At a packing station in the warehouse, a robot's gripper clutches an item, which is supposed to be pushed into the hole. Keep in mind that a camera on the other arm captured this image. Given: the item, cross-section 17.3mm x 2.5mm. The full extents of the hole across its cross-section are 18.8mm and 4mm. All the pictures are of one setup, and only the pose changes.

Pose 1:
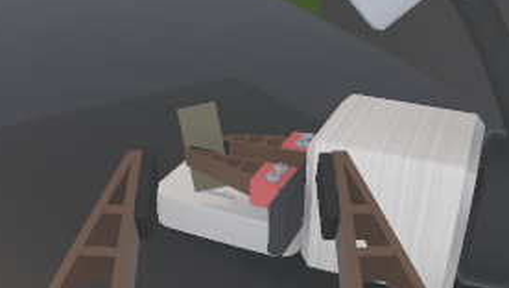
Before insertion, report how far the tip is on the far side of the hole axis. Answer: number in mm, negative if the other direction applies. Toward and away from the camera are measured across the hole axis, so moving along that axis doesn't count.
-7.2

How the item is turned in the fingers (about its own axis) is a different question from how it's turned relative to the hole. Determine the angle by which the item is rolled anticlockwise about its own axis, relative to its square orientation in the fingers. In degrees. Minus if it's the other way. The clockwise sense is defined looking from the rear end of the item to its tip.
29

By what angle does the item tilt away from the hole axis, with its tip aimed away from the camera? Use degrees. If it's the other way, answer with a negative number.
-14

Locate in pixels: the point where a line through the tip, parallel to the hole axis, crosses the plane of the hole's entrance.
[213, 201]

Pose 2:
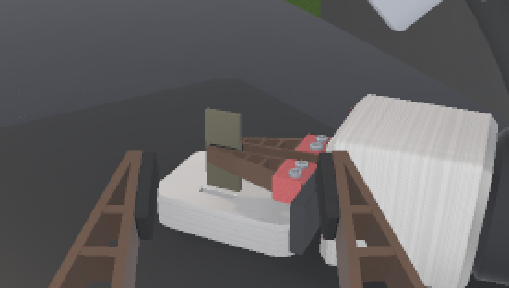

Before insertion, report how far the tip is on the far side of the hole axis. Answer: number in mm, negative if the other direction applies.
0.2

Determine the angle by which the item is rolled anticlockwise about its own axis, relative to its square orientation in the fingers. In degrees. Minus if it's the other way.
0

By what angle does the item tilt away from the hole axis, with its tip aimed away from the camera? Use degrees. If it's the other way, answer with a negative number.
0

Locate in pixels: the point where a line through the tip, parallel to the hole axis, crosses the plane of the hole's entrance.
[223, 192]

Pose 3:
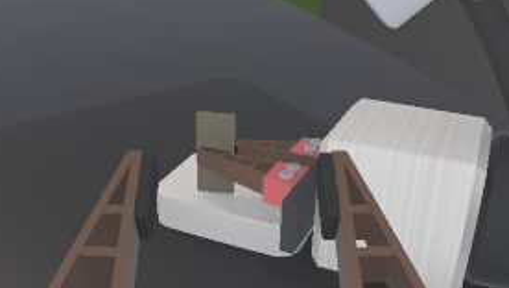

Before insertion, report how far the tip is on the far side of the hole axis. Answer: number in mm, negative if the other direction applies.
-2.3

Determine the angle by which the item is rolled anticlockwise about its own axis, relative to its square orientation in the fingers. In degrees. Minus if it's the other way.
15

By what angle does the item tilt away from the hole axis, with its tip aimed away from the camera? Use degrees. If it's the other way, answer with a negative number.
-3

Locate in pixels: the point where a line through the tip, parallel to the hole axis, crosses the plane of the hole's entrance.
[215, 195]
